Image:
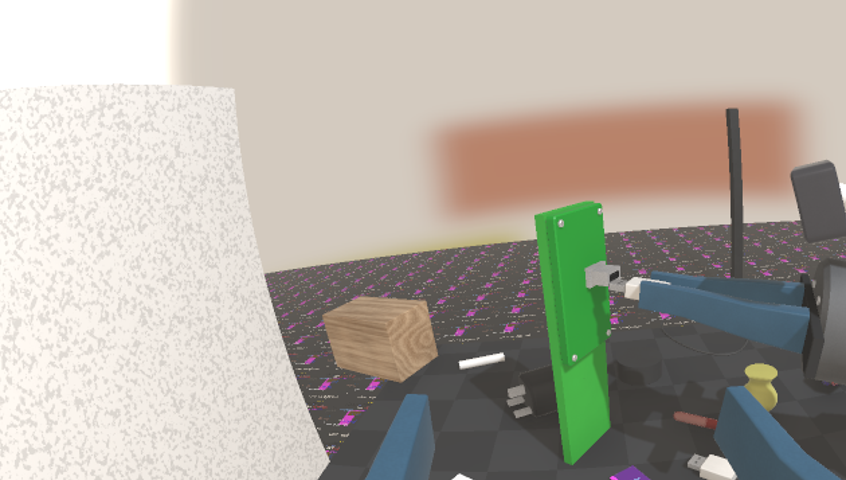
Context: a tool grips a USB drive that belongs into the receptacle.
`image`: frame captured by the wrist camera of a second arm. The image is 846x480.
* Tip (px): (612, 284)
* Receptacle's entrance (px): (614, 276)
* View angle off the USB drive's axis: 71°
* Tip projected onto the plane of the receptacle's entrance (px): (610, 284)
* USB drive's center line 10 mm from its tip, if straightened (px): (625, 285)
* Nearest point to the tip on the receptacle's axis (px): (615, 276)
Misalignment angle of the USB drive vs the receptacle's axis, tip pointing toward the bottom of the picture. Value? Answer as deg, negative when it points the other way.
-2
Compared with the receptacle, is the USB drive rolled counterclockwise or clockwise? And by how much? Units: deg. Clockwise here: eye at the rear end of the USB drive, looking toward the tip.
Hard to tell from this view: probably between 22° clockwise and 13° counterclockwise. I'd look again from closer, or from another side.
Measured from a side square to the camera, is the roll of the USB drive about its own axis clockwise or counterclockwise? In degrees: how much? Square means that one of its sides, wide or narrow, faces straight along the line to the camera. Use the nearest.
Can't tell exactly from this view: somewhere between 9° counterclockwise and 44° counterclockwise. A closer look or another angle would help.
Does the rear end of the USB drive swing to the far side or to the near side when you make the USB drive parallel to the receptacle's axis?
Near side
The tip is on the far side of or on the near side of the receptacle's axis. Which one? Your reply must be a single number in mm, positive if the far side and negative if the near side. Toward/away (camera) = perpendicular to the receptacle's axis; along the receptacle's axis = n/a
-4
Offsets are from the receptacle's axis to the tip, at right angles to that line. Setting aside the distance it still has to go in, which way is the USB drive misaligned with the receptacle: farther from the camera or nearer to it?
Nearer
